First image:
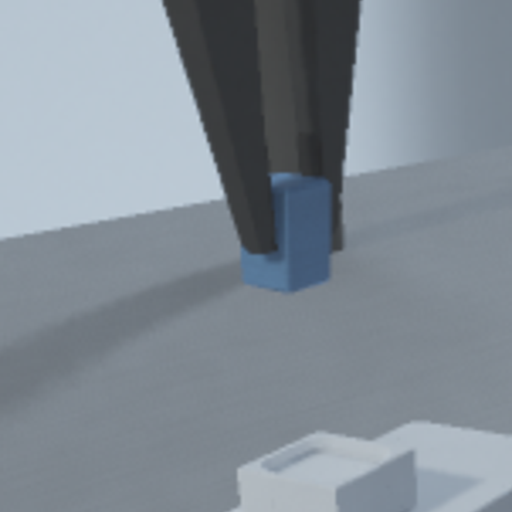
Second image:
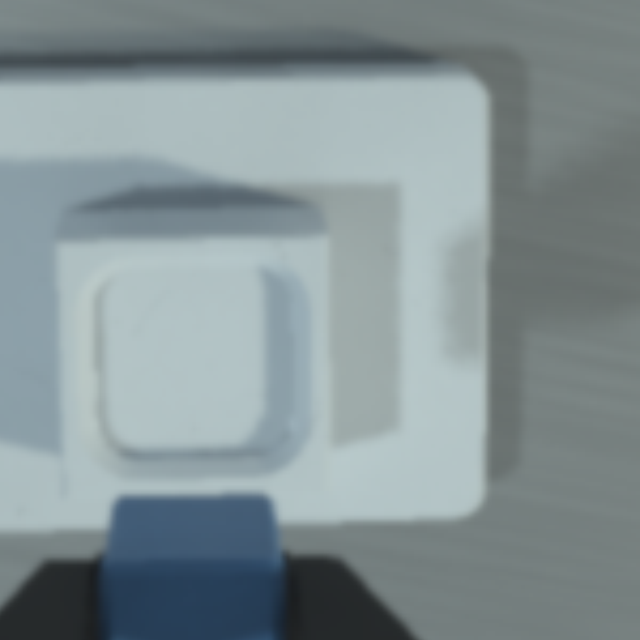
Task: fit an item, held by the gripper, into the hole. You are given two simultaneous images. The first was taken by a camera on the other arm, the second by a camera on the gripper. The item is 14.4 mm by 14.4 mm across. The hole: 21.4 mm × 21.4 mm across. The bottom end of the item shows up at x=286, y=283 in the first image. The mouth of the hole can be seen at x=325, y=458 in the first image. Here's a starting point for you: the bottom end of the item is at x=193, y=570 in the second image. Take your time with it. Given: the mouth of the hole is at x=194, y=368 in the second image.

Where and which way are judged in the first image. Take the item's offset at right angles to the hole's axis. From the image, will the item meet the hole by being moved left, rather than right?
No
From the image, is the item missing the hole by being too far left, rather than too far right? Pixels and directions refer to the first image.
Yes
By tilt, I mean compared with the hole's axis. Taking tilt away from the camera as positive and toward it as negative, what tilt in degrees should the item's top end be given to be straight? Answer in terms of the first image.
+4°
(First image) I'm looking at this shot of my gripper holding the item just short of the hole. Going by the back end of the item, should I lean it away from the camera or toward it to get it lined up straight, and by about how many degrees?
Away from the camera, 4°
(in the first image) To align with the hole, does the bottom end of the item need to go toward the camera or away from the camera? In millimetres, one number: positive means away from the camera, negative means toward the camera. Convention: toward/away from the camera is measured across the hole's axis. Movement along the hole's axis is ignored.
-4.7
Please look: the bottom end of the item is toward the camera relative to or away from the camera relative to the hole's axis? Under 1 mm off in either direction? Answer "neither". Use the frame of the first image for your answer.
Away
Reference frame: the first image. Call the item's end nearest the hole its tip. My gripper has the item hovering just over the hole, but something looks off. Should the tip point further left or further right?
Further right.
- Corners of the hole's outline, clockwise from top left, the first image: x=259, y=465, x=319, y=437, x=391, y=450, x=332, y=480
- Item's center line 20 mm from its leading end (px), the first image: x=284, y=186
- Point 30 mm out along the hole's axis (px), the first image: x=313, y=326
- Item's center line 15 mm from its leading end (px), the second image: x=192, y=625
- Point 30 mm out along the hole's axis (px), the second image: x=194, y=463
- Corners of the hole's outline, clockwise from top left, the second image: x=90, y=273, x=294, y=268, x=295, y=461, x=96, y=466
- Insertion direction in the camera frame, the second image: [-0.07, -0.22, 0.97]
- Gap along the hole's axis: 38.8 mm
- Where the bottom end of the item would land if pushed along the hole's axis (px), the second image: x=193, y=429
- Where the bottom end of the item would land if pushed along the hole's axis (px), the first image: x=303, y=453
